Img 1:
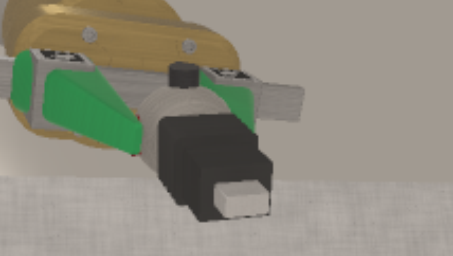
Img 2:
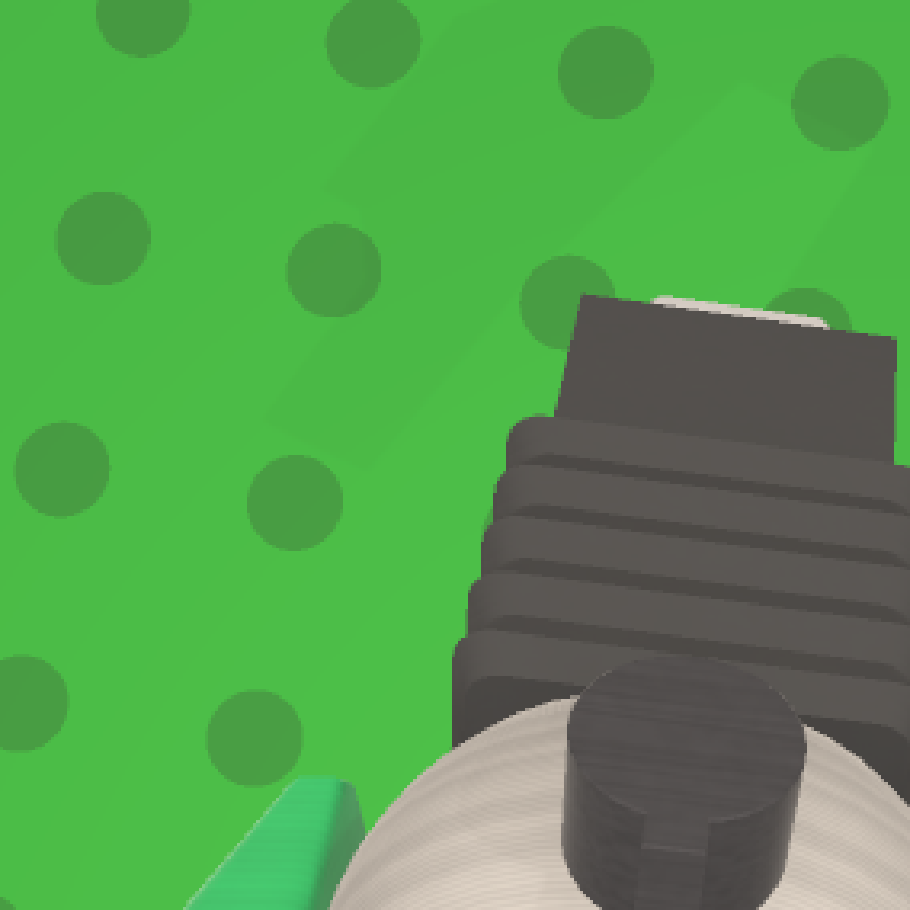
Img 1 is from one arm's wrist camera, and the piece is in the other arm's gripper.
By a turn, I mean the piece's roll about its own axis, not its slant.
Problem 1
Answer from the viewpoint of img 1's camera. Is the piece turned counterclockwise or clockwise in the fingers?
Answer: Counterclockwise
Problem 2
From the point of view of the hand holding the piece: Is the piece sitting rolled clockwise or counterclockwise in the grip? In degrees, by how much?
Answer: Clockwise, 8°
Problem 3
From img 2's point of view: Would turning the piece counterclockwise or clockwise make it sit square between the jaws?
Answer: Counterclockwise
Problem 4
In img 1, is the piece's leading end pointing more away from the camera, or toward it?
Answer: Toward
